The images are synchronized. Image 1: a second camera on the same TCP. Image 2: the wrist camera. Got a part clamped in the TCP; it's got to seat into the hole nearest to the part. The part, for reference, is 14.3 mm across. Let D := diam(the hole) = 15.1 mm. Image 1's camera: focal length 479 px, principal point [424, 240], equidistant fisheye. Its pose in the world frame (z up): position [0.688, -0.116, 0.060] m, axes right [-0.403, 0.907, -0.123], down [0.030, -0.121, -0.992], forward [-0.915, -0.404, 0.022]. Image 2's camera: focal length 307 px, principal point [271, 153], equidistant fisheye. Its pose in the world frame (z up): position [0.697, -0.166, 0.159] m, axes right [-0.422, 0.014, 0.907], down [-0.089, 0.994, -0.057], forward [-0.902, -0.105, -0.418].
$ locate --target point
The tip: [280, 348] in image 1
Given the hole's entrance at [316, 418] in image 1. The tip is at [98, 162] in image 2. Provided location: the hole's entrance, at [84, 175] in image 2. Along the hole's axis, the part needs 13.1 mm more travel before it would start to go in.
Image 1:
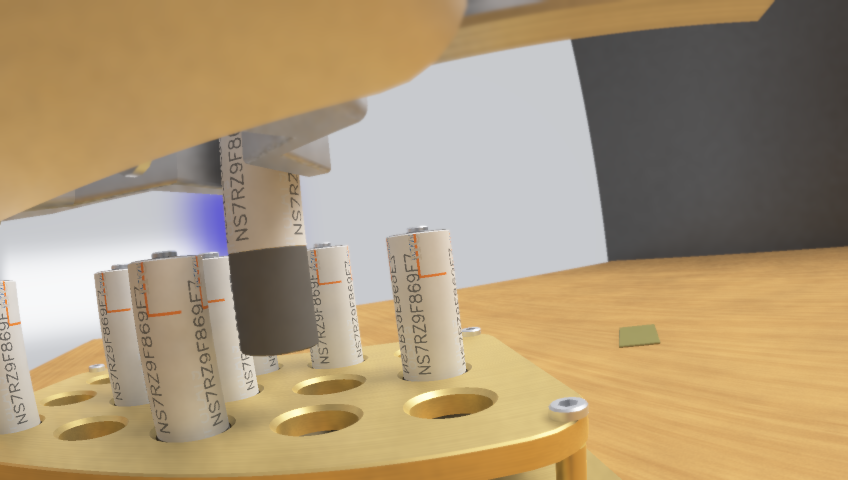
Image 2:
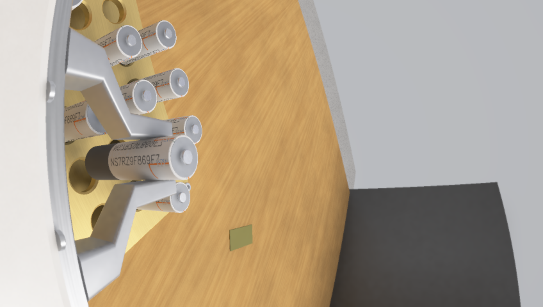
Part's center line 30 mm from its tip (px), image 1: [260, 182]
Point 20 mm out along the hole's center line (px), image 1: [298, 309]
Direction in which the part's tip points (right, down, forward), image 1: [0.12, 0.99, -0.02]
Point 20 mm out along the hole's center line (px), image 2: [107, 175]
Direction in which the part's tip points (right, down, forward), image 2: [-0.91, 0.06, 0.42]
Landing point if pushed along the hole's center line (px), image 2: [83, 163]
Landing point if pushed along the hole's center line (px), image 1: [292, 417]
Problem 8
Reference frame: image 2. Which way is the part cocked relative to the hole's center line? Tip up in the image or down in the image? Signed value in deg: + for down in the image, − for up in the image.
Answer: 0
